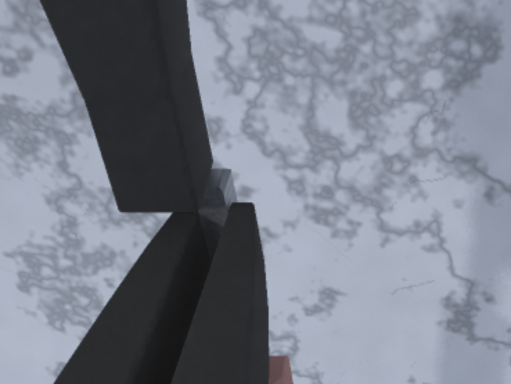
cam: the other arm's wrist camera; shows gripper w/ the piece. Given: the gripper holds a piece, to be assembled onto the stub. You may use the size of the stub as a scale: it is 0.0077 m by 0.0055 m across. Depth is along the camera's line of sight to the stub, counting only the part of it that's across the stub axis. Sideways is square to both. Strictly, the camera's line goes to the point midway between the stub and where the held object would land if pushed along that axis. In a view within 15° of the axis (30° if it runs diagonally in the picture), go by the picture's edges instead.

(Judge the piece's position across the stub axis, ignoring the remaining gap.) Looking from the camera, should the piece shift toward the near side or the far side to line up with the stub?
Far side
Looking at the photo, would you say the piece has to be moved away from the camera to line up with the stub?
Yes
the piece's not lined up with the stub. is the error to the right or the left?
to the left
